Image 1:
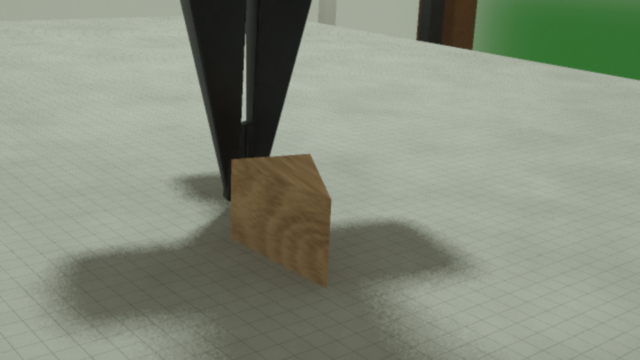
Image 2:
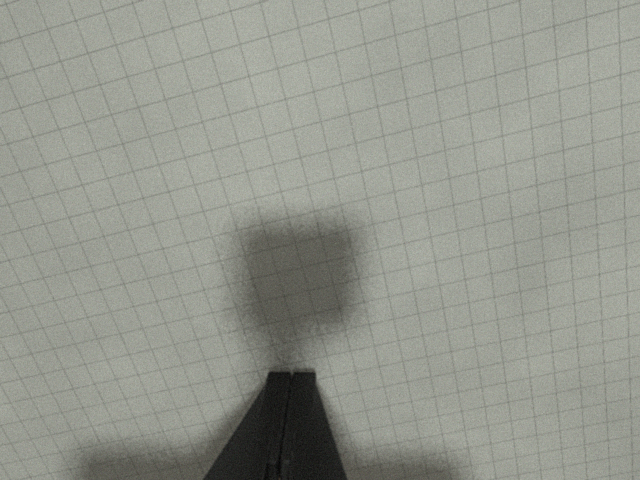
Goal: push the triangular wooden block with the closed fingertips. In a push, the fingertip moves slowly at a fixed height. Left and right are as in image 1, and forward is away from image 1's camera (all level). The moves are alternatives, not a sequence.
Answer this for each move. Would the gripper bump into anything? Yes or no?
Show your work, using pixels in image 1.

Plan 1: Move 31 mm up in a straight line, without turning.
Path of the gripper's tip: (242, 197) to (243, 130)
Height above the table: 5 mm to 35 mm
Nothing is in the way.
Answer: No

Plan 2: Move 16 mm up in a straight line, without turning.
Path of the gripper's tip: (242, 197) to (242, 163)
Height above the table: 5 mm to 20 mm
Nothing is in the way.
Answer: No
